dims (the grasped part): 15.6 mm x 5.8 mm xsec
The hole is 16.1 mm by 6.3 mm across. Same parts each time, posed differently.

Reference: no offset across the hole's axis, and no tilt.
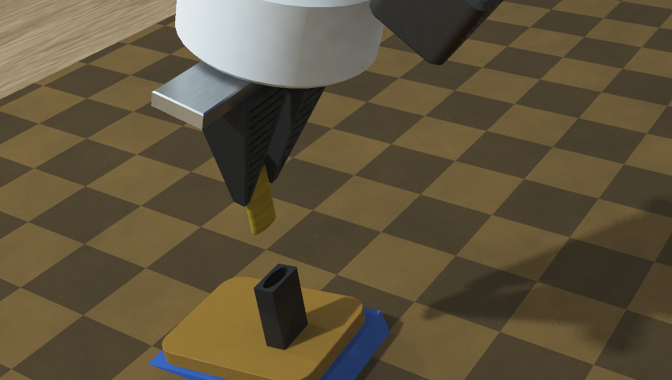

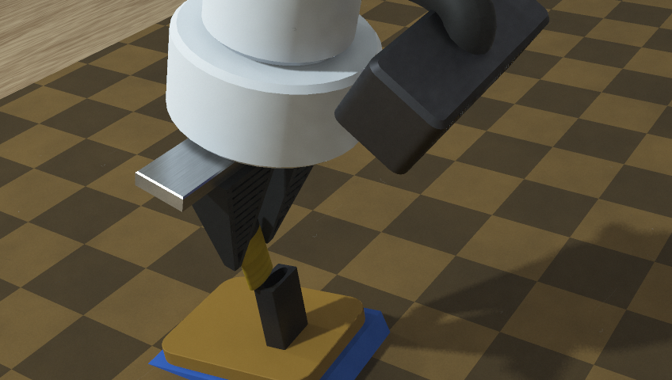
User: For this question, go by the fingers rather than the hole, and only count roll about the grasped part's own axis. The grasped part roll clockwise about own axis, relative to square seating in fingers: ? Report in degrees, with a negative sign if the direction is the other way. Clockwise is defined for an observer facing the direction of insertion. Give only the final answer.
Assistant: -1

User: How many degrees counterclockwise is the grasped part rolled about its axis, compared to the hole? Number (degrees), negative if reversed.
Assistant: -3

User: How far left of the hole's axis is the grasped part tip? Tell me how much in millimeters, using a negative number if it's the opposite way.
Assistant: 5.6

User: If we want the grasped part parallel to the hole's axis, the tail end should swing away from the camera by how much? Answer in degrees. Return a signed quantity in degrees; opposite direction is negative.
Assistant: 13
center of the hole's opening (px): (275, 277)
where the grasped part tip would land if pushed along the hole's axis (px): (262, 282)
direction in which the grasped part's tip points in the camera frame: [0.17, 0.74, 0.65]

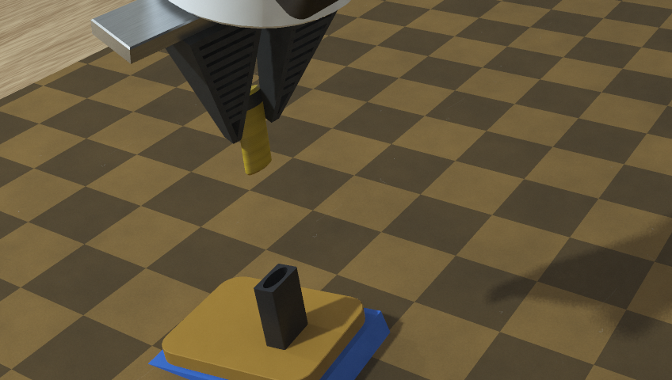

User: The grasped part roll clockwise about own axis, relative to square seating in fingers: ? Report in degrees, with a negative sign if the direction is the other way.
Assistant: -16

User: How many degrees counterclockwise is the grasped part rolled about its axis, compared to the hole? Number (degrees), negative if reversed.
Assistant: -1

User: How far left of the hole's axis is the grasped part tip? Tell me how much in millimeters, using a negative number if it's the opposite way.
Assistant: -2.6

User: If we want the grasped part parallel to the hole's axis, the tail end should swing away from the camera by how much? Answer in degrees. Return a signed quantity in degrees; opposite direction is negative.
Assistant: -3
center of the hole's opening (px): (275, 277)
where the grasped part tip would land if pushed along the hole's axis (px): (282, 280)
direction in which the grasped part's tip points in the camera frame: [0.11, 0.91, 0.40]

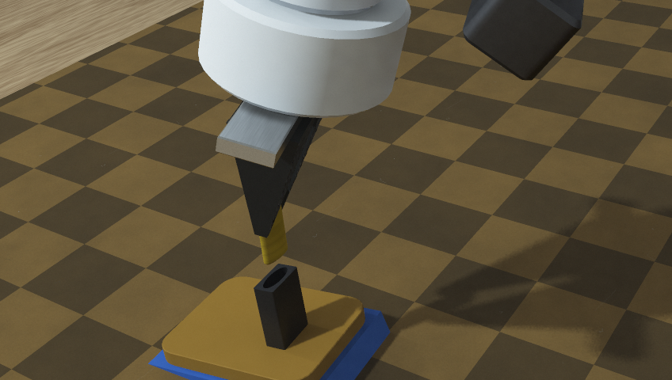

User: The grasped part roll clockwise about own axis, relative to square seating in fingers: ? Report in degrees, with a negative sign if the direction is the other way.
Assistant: 16

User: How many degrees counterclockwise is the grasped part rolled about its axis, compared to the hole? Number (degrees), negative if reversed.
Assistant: -1

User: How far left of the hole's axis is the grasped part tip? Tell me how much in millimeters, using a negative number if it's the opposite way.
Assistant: -2.0

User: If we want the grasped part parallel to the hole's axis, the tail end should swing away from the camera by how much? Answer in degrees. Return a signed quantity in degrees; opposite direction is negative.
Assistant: -3
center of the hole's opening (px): (275, 277)
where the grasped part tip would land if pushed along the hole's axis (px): (280, 276)
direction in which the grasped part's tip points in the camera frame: [0.12, 0.91, 0.40]

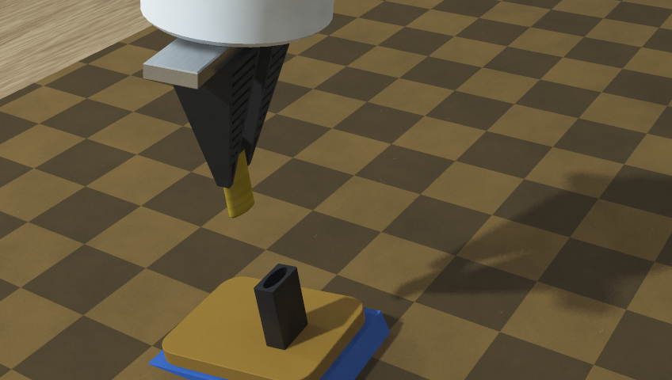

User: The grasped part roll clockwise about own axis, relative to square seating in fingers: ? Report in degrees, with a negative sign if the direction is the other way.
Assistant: 15

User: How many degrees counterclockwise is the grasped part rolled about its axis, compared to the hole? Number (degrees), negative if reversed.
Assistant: -3

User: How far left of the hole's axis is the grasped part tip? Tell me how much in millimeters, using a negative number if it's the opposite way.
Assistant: 7.4

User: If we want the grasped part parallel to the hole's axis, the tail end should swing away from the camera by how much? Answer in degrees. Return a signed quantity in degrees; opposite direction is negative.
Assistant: -5
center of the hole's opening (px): (275, 277)
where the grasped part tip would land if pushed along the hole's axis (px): (253, 261)
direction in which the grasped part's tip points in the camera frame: [0.14, 0.91, 0.38]

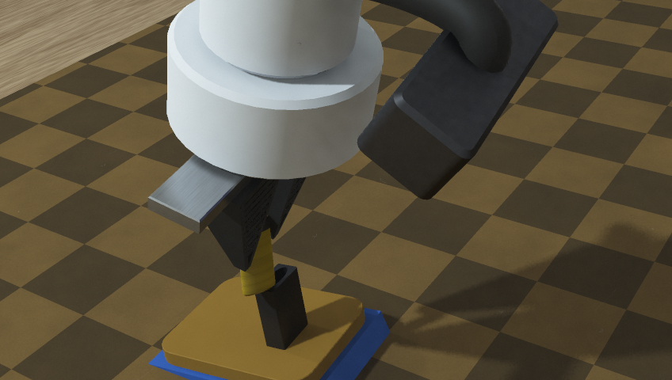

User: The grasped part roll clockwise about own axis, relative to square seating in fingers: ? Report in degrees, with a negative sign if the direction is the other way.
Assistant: 20

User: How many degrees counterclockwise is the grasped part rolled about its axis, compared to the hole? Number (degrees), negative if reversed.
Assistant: -20

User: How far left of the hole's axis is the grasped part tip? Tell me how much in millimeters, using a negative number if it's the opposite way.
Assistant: 7.4

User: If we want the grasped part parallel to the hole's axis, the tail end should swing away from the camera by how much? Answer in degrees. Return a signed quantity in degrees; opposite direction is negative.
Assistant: -8
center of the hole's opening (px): (275, 277)
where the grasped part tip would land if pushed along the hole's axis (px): (260, 293)
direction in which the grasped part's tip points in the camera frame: [0.07, 0.95, 0.31]

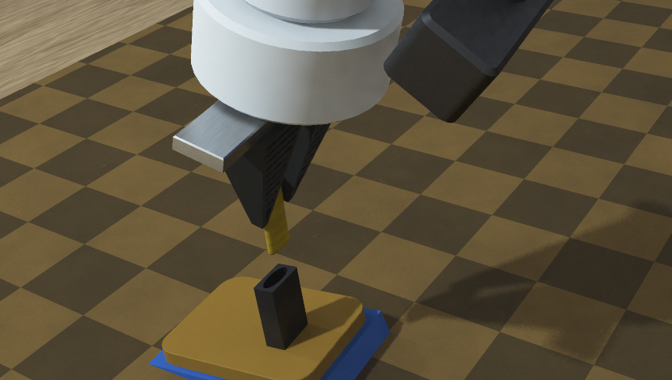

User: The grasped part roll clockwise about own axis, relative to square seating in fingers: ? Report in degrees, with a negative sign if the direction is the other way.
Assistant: -5

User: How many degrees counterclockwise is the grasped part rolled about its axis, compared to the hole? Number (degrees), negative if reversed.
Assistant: 5

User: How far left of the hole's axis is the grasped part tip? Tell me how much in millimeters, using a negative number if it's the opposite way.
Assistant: -4.1

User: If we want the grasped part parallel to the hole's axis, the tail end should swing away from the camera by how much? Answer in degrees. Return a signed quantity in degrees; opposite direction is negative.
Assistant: -3
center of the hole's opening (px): (275, 277)
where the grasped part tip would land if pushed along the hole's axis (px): (284, 270)
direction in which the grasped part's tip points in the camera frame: [0.12, 0.91, 0.41]

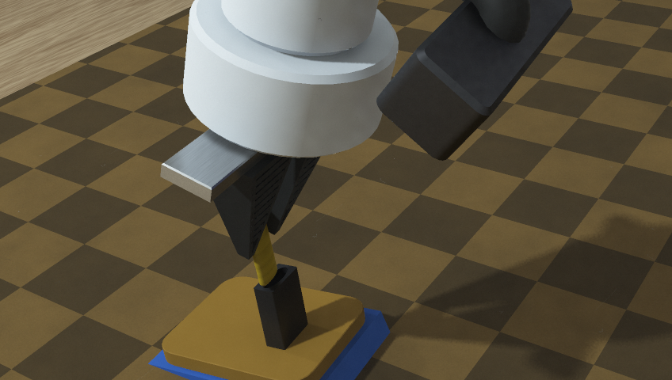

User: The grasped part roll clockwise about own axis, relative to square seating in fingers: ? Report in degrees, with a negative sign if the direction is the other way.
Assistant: -15

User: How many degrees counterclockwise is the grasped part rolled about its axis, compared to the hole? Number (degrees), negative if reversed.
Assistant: 15

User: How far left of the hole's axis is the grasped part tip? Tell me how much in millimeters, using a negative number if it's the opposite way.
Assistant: 2.6

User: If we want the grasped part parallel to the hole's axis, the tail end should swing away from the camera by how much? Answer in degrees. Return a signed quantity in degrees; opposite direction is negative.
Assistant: -3
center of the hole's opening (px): (275, 277)
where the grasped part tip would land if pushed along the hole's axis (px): (270, 283)
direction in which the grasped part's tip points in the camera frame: [0.18, 0.90, 0.40]
